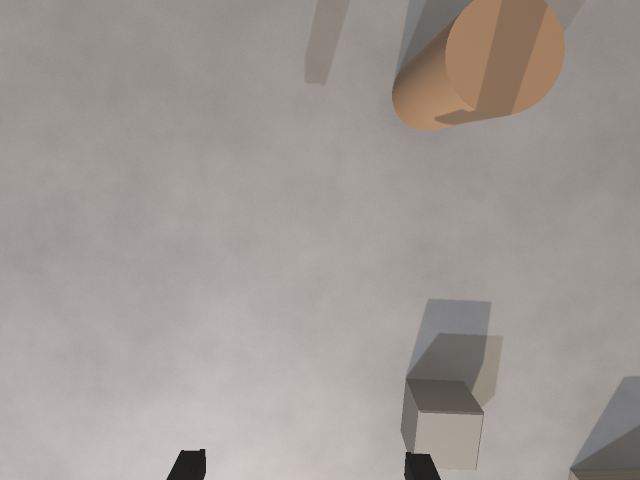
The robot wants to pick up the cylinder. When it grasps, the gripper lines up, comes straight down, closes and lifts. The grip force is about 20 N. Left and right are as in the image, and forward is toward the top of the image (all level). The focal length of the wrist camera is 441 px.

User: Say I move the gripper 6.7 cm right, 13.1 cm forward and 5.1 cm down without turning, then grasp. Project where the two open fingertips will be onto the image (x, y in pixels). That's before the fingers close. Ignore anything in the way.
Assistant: (384, 91) and (553, 96)

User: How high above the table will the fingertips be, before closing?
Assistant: 7.0 cm

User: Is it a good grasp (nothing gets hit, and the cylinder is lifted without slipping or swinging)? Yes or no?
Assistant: Yes

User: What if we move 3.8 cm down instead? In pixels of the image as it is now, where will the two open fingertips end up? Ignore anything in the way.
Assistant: (226, 400) and (387, 403)

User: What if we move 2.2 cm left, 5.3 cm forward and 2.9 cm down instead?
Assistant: (161, 291) and (339, 295)

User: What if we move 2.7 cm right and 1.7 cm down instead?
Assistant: (285, 430) and (464, 432)

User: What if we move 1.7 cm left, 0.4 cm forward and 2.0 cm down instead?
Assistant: (174, 418) and (352, 421)
